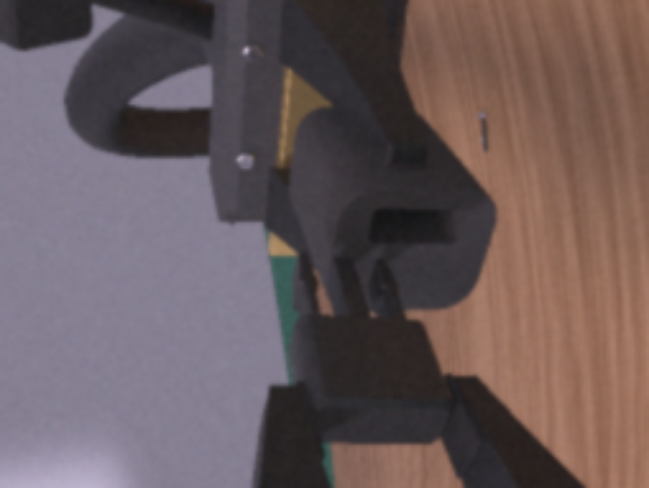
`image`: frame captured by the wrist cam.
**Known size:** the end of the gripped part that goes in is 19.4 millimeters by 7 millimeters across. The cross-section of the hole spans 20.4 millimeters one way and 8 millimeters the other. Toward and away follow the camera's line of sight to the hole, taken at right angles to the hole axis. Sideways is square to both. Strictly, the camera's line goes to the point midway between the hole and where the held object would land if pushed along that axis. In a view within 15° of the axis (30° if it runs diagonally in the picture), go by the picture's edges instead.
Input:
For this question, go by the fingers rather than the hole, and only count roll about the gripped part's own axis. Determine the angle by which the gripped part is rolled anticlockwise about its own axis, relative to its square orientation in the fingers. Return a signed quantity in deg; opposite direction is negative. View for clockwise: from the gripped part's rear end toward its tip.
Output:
0

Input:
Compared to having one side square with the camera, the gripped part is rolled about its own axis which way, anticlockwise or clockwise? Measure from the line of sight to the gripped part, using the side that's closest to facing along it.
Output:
clockwise
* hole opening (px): [417, 226]
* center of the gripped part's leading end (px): [338, 271]
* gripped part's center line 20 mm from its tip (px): [358, 339]
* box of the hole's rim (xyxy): [366, 208, 467, 243]

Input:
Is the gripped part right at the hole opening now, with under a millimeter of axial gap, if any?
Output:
no
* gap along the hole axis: 4 mm
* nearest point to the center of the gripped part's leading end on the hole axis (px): [424, 237]
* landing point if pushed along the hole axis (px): [334, 259]
